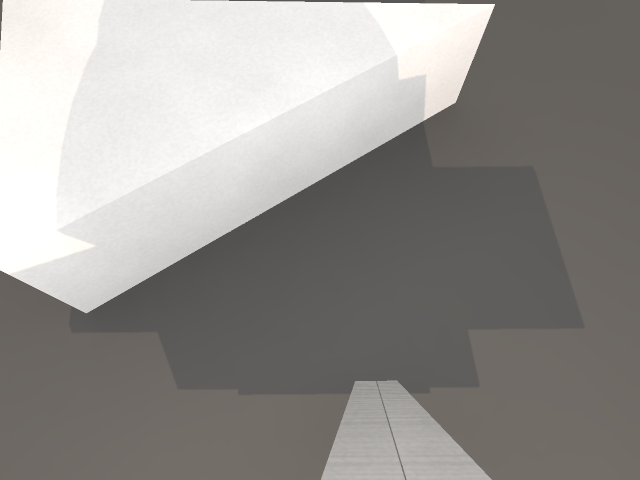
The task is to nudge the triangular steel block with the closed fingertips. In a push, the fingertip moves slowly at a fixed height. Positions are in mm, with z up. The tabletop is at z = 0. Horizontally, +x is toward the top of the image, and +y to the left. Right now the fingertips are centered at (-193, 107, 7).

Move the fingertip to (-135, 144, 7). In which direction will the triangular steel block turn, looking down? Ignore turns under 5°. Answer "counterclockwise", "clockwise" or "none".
none

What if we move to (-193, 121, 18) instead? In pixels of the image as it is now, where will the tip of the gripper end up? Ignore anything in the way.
(302, 389)

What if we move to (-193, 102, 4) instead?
(401, 396)

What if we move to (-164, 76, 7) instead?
(510, 254)
